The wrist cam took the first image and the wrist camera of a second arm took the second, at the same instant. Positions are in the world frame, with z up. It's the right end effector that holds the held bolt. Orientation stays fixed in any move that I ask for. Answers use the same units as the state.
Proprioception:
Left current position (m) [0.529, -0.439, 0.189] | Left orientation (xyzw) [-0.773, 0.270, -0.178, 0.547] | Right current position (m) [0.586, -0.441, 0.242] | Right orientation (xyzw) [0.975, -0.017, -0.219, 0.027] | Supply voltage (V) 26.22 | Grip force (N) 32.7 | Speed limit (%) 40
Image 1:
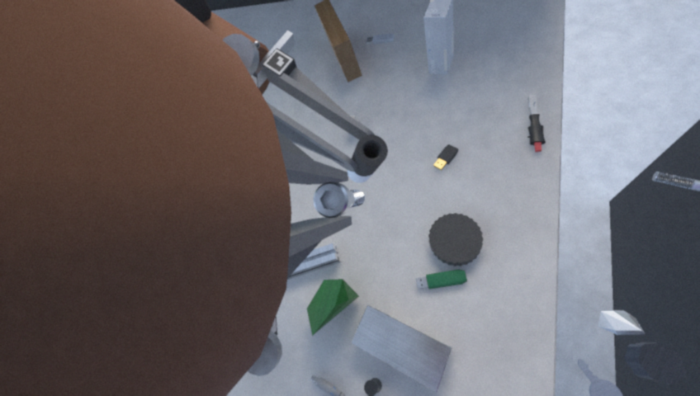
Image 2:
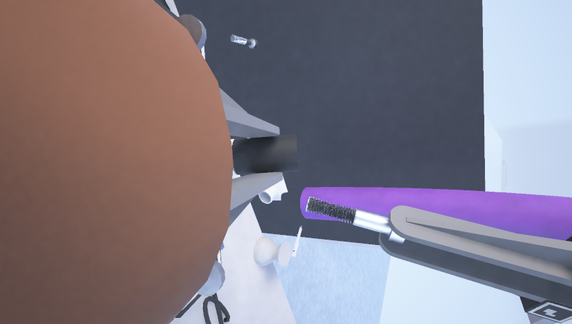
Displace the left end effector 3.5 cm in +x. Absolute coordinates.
[0.564, -0.439, 0.189]
